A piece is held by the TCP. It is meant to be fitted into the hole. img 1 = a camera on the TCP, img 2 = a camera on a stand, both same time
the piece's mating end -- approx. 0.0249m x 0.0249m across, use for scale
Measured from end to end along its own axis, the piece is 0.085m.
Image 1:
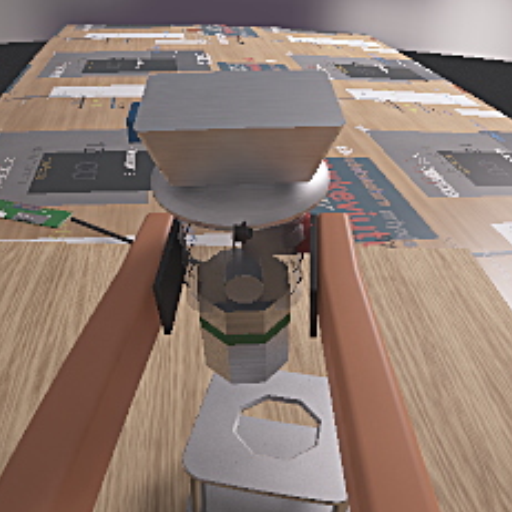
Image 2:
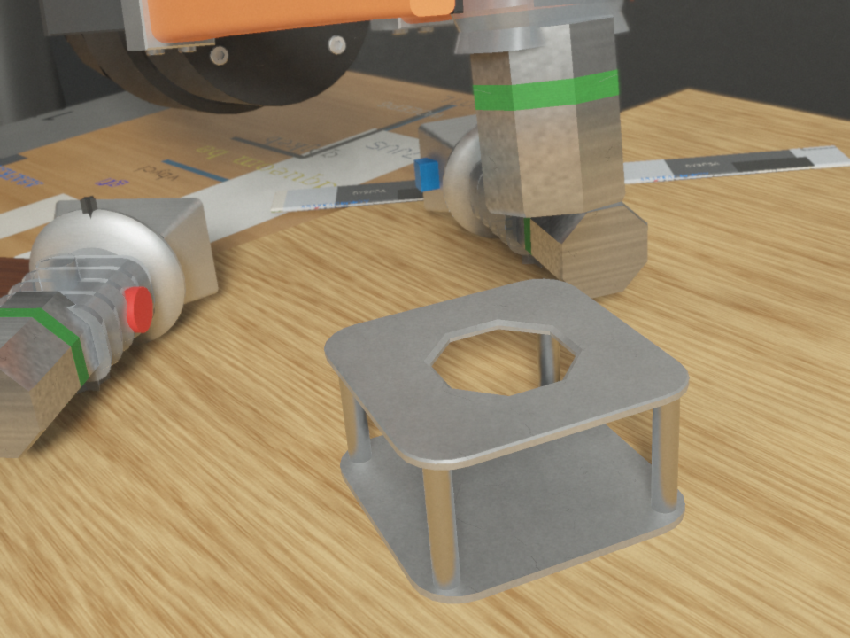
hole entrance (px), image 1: (277, 425)
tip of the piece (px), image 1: (246, 352)
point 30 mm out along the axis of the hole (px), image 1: (284, 360)
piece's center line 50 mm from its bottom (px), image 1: (241, 224)
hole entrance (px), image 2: (503, 355)
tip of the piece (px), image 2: (556, 201)
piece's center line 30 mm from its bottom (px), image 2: (542, 34)
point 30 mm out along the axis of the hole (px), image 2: (495, 210)
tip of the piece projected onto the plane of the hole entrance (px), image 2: (560, 342)
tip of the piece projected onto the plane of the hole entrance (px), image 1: (243, 417)

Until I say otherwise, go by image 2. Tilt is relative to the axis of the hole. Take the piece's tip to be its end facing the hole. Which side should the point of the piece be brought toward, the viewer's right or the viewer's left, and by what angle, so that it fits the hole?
The viewer's left, 3°

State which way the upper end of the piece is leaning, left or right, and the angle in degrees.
Left, 3 degrees

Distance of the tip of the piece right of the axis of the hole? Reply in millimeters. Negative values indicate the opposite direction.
11.2

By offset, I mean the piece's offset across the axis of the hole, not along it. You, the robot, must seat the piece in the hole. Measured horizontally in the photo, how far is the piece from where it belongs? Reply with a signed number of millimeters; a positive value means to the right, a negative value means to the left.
+11.2 mm

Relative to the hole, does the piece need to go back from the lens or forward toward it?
Forward toward the lens, 4.3 mm.

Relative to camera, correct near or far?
Near

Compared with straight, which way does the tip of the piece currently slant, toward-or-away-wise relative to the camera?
Toward the camera

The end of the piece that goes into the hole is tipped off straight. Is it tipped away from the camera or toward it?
toward

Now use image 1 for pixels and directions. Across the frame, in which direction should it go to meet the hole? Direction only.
right

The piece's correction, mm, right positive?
11.7 mm
